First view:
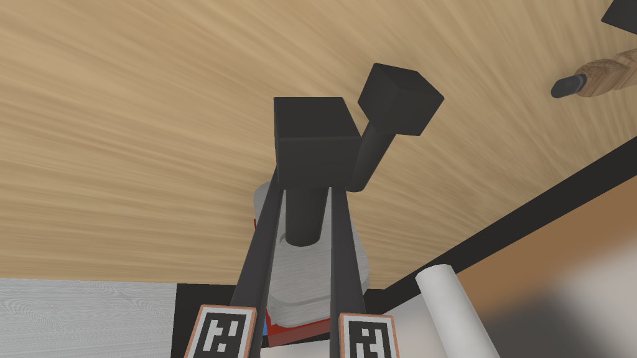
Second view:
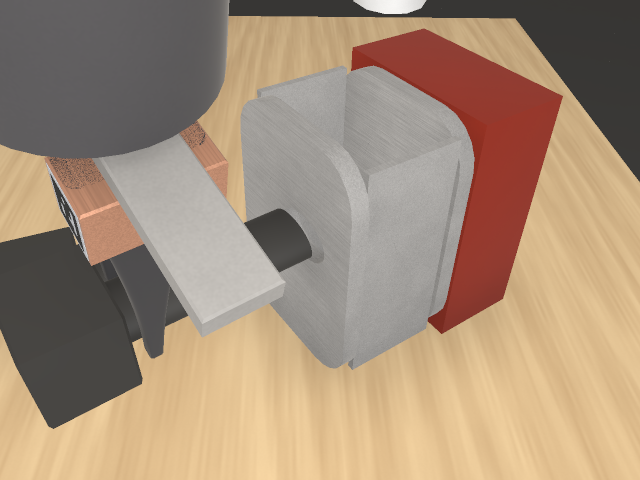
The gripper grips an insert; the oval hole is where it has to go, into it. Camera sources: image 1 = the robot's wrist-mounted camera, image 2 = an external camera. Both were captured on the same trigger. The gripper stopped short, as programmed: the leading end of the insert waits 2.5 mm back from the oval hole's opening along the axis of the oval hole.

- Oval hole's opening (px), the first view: (299, 239)
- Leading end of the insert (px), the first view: (302, 237)
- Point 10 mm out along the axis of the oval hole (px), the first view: (299, 231)
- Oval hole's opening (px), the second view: (302, 235)
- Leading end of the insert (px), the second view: (293, 233)
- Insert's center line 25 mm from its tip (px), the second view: (235, 258)
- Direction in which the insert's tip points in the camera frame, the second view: [0.82, -0.38, 0.43]
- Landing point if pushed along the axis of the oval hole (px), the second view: (298, 230)
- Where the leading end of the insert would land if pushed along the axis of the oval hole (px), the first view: (302, 238)

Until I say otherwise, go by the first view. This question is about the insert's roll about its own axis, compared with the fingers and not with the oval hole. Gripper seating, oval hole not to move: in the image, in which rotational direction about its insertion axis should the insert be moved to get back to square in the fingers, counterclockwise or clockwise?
Clockwise

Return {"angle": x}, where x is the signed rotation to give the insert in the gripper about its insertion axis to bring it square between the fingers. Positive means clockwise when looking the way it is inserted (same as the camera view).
{"angle": 11}

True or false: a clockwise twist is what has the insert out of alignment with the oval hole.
True

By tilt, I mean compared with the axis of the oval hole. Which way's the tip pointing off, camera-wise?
Toward the camera.

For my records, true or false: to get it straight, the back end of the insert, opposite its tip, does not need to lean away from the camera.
True

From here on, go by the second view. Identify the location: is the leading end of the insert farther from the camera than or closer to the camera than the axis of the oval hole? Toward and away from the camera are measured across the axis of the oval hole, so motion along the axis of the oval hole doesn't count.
Farther
